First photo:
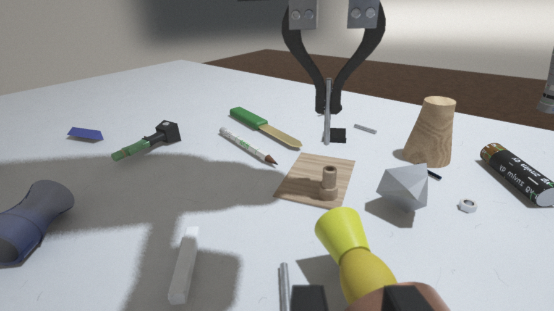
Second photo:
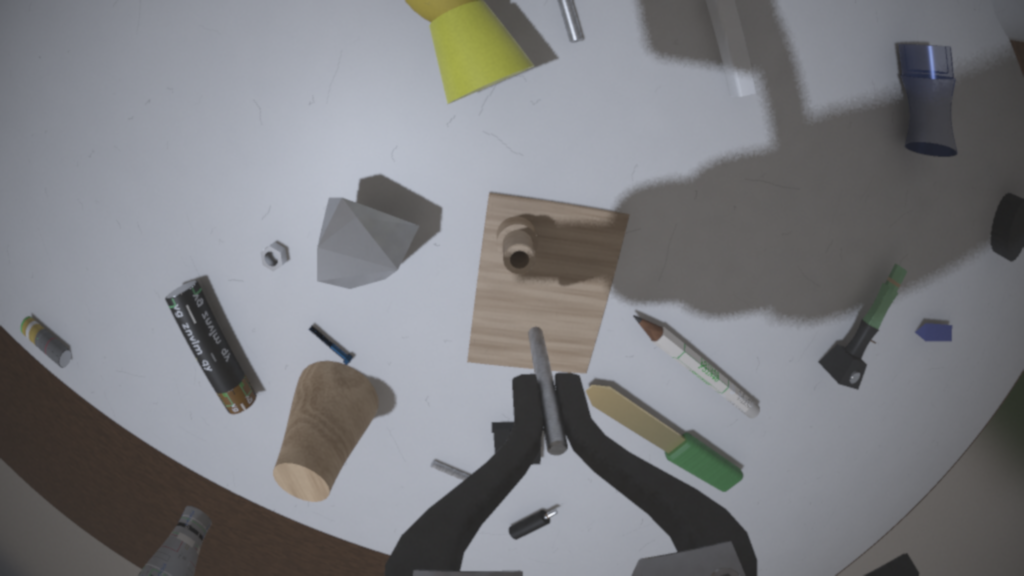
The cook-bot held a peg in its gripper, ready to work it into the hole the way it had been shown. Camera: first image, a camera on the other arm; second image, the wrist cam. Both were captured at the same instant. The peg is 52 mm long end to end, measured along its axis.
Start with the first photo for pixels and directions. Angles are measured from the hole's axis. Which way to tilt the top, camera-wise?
Away from the camera.
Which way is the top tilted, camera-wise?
Toward the camera.
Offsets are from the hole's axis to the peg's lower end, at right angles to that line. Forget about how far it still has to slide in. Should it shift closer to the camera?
Yes
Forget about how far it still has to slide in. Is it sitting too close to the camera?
No
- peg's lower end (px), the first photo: (326, 144)
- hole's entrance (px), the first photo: (329, 169)
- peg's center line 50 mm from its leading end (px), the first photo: (328, 81)
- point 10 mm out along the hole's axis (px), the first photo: (330, 157)
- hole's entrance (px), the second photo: (519, 259)
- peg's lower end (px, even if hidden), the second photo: (535, 332)
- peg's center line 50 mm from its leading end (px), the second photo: (556, 443)
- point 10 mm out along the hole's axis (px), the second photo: (521, 272)
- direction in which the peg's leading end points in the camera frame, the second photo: [-0.05, -0.40, 0.91]
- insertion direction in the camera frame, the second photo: [-0.04, -0.43, 0.90]
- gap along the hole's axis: 9.0 mm
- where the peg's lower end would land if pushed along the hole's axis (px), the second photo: (533, 318)
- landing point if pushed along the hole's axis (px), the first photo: (325, 154)
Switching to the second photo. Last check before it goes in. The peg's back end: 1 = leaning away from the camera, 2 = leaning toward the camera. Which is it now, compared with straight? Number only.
2
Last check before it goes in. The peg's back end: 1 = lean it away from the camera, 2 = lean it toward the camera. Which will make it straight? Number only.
1
